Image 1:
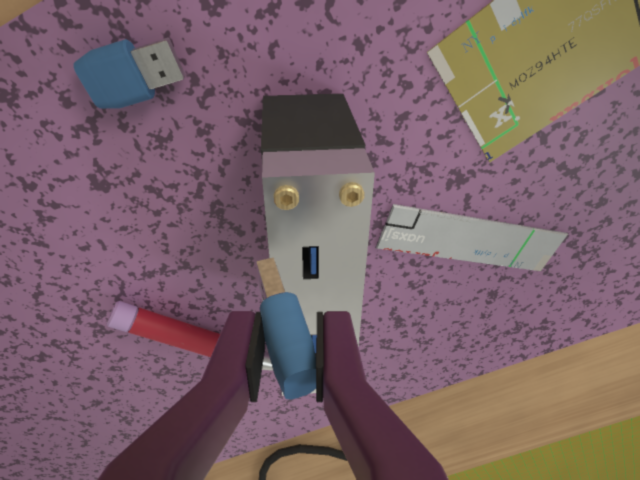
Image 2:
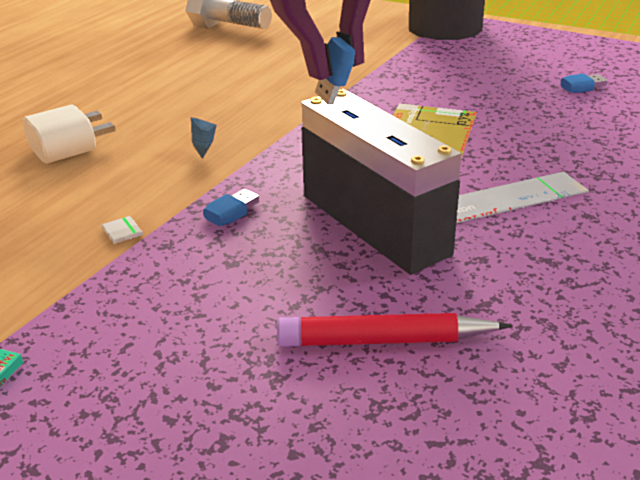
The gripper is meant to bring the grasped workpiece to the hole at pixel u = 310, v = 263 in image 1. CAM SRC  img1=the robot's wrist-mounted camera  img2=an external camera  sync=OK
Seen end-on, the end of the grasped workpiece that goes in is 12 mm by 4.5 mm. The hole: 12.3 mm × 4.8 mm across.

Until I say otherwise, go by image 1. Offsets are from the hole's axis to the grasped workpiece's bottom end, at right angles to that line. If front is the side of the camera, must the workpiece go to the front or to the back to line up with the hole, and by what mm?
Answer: To the back, 6.0 mm.

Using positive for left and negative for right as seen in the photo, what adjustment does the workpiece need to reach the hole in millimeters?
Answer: -12.0 mm

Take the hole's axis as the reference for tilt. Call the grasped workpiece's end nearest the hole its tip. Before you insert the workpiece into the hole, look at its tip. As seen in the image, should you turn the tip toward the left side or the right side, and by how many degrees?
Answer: The right side, 13.3 degrees

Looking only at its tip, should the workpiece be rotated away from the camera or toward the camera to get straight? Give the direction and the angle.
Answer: Away from the camera, 13.5°

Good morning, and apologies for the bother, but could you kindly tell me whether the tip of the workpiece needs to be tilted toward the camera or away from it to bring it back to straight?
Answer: Away
